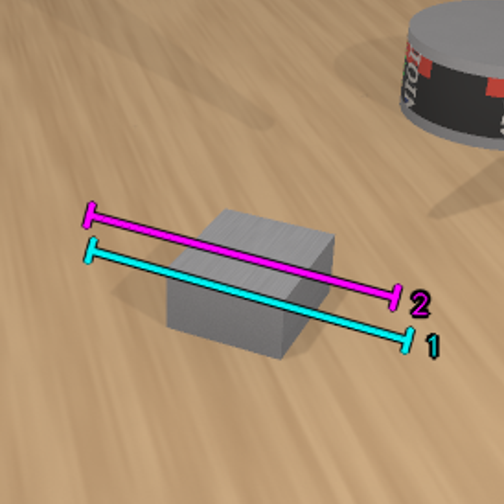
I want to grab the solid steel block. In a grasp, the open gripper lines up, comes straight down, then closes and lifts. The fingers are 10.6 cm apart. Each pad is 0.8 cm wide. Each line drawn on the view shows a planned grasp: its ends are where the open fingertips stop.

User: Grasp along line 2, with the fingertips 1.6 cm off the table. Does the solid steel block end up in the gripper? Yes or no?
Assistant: Yes
